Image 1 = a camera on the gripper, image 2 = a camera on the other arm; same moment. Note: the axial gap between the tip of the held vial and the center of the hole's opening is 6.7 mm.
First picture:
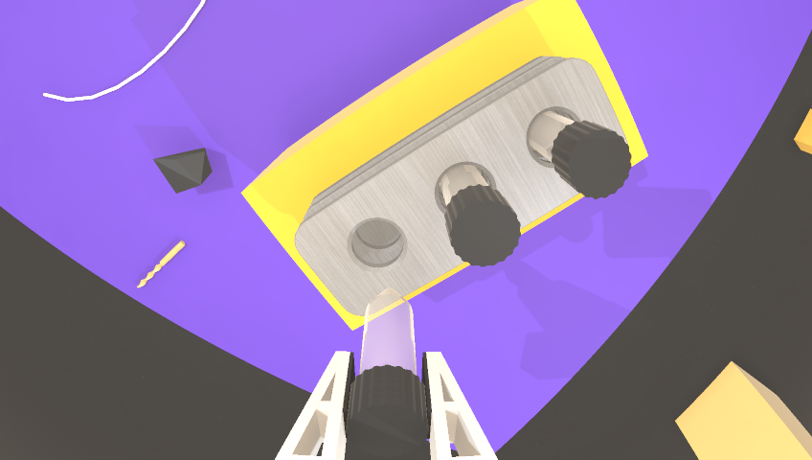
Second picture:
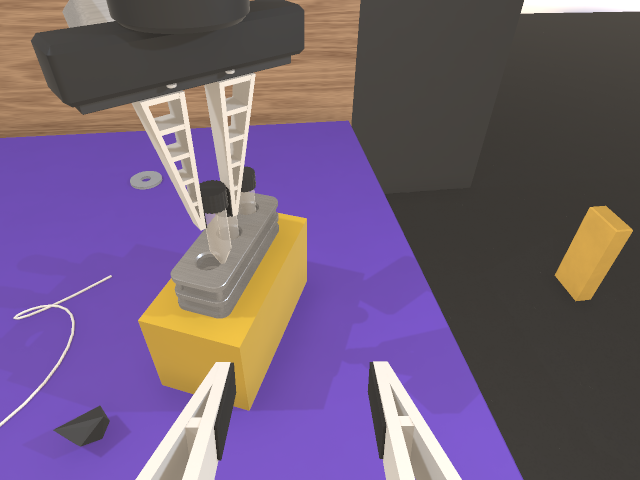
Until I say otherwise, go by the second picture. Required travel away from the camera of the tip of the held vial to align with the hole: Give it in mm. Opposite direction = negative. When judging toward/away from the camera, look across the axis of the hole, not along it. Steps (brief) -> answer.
The second picture: tip at (222, 262), hole at (208, 260)
The first picture: tip at (389, 292), hole at (377, 246)
Let g be the gap along the axis, d the offset away from the second picture's camera, and s the offset to the right in the second picture
s ≈ 10.0 mm
In the second picture it looks -3.1 mm out along the axis: 0.75 g + 0.66 d - 0.01 s = -3.1
In the first picture it looks 16.0 mm out along the axis: 0.42 g - 0.86 d + 0.28 s = 16.0
Solving: g = 6.6 mm, d = -12.1 mm
Answer: 12.1

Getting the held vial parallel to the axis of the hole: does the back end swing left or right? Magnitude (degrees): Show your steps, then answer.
Tip at (222, 262)
50 mm back along its center line: (213, 207)
If it were straight, that would be at (213, 207)
The difference has a component of 0.0 px left
At about 1.53 px/mm, that's 0.0 / 1.53 = 0.0 mm
Its back end leans asin(0.0 / 50) = 0° that way
Answer: 0 degrees

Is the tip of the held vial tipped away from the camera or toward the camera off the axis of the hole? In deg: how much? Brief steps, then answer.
If it were straight, the held vial would be seen about 48° from end-on
It's seen about 48° from end-on
Its back end leans 48 - 48 = 0°
Answer: 0 degrees
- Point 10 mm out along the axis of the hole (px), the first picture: (376, 258)
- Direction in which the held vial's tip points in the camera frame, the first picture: [-0.02, -0.38, 0.93]
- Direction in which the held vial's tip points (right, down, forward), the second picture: [-0.02, 0.77, 0.64]
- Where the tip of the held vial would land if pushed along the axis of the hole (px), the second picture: (223, 268)
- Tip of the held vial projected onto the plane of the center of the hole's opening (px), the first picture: (389, 283)

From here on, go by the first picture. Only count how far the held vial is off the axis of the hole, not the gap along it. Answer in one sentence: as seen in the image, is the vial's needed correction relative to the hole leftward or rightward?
Its needed correction is leftward.

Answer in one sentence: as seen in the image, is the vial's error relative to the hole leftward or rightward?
Its error is rightward.
